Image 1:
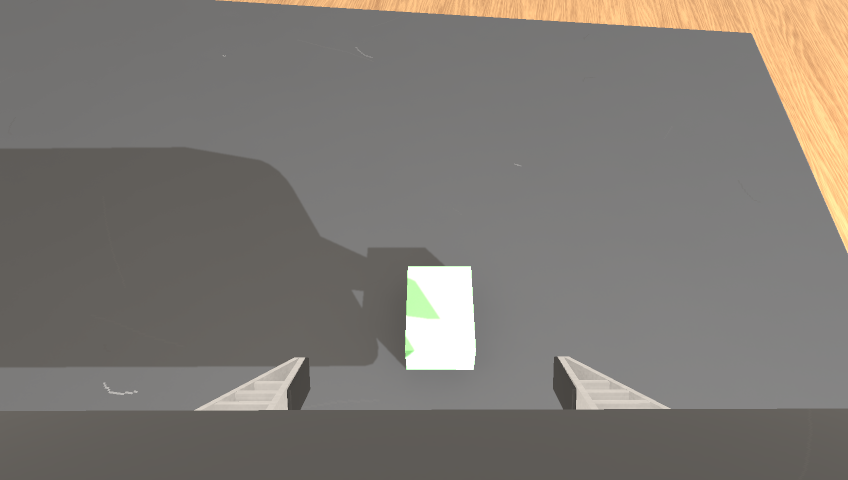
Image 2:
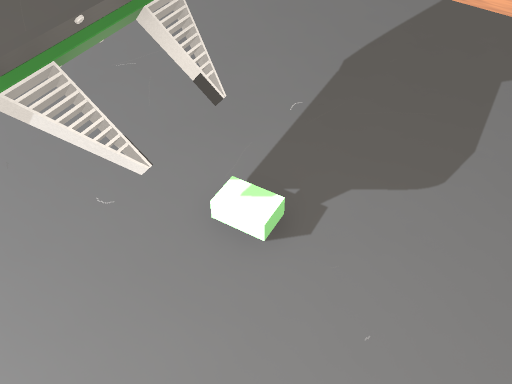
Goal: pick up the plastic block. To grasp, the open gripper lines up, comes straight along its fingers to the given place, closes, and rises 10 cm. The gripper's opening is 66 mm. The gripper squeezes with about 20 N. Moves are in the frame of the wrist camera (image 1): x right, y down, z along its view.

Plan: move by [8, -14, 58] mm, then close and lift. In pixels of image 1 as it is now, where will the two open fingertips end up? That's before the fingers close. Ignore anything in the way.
[362, 300] and [538, 299]

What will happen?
It's held firmly, and lifts cleanly.

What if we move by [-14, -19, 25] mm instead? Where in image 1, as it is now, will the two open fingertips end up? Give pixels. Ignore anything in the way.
[281, 294] and [490, 293]

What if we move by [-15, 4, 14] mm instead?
[268, 376] and [490, 375]

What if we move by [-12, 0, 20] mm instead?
[283, 357] and [497, 356]
